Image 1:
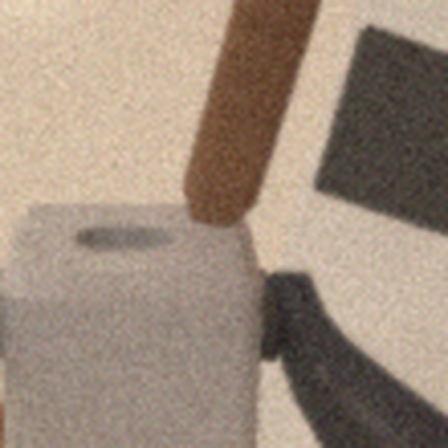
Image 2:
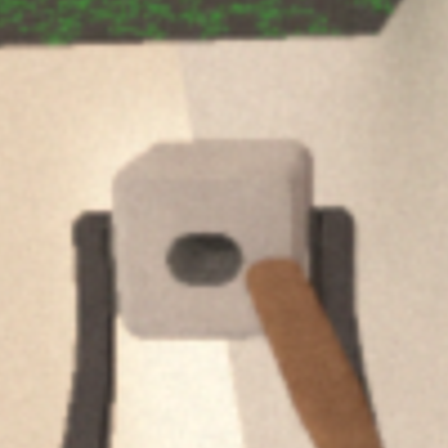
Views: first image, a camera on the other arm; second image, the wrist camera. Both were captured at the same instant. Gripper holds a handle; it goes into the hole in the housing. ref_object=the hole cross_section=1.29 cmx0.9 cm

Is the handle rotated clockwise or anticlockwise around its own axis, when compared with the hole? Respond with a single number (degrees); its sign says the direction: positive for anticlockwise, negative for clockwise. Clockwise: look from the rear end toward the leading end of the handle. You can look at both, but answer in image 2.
+4
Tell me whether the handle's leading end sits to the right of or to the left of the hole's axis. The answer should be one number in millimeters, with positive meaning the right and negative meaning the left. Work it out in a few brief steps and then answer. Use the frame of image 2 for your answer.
Leading end at (269, 267), hole at (204, 259)
Gap along the axis ≈ 2.9 mm
Pushed straight in, it lands at (271, 264)
Its miss has a component of 66.1 px to the right
Scale that way ≈ 5.97 px/mm
Offset = 66.1 / 5.97 = 11.1 mm
=> +11.1
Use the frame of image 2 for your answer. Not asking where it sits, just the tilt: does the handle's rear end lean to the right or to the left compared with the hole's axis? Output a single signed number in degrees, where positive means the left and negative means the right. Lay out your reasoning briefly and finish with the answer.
Leading end at (269, 267)
50 mm back along its center line: (329, 401)
If it were straight, that would be at (245, 335)
The difference has a component of 81.9 px to the right
At about 7.41 px/mm, that's 81.9 / 7.41 = 11.1 mm
Its rear end leans asin(11.1 / 50) = 13° that way, so its leading end points to the left
=> -13
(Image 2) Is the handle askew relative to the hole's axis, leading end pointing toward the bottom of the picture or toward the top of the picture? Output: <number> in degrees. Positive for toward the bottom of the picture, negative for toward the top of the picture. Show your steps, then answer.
Leading end at (269, 267)
50 mm back along its center line: (329, 401)
If it were straight, that would be at (245, 335)
The difference has a component of 69.9 px toward the bottom of the picture
At about 7.2 px/mm, that's 69.9 / 7.2 = 9.7 mm
Its rear end leans asin(9.7 / 50) = 11° that way, so its leading end points toward the top of the picture
=> -11
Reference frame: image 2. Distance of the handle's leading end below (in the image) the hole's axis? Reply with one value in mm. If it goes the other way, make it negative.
+0.9
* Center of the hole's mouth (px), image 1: (124, 237)
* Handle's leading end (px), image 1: (211, 219)
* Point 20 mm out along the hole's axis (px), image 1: (124, 84)
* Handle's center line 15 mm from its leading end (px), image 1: (243, 115)
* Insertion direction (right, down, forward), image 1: [0.00, 0.92, 0.39]
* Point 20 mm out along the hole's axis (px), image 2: (190, 282)
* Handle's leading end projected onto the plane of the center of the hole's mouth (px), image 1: (211, 240)
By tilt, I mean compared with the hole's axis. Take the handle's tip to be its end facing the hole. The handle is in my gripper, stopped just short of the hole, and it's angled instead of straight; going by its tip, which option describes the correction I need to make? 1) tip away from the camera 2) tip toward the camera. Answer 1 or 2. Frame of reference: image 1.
2
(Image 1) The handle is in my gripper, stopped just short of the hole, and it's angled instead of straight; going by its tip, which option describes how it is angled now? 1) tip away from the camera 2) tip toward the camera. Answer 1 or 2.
1
